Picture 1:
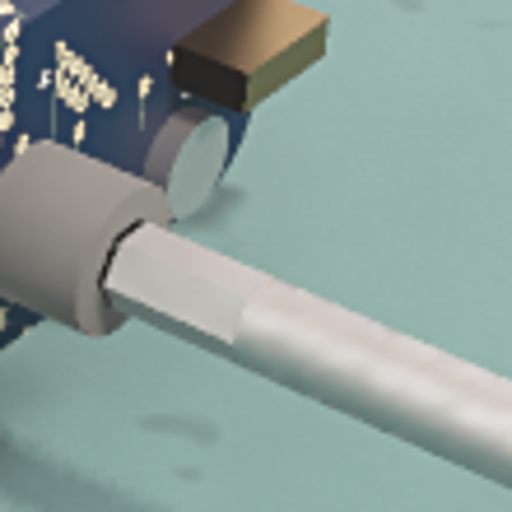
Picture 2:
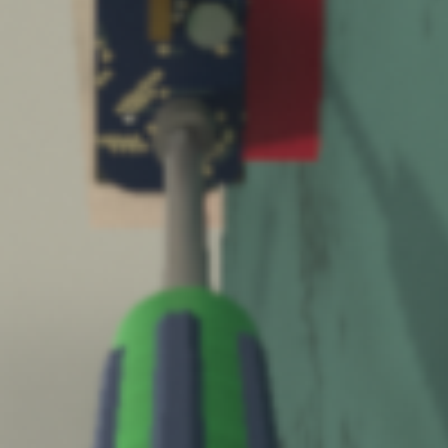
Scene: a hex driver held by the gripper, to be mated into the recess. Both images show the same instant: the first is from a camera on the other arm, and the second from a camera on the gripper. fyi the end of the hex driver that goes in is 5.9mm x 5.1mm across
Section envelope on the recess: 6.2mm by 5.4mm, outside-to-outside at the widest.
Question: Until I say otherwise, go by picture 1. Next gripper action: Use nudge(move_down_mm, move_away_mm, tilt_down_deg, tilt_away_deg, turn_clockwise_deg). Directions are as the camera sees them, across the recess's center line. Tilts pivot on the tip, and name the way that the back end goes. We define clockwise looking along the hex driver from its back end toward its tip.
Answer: nudge(0.0, 0.0, 0, 0, 0)
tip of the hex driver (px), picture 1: [125, 263]
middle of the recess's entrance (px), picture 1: [124, 262]
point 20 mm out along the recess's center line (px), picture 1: [396, 383]
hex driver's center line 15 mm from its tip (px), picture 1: [328, 353]
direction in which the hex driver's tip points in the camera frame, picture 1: [-0.77, -0.39, 0.52]
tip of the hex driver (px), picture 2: [184, 142]
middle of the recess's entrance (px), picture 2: [184, 141]
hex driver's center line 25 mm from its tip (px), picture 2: [185, 195]
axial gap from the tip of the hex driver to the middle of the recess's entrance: 0.2 mm
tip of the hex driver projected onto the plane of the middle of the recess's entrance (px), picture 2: [184, 141]
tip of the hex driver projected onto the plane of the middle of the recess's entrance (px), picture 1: [123, 262]
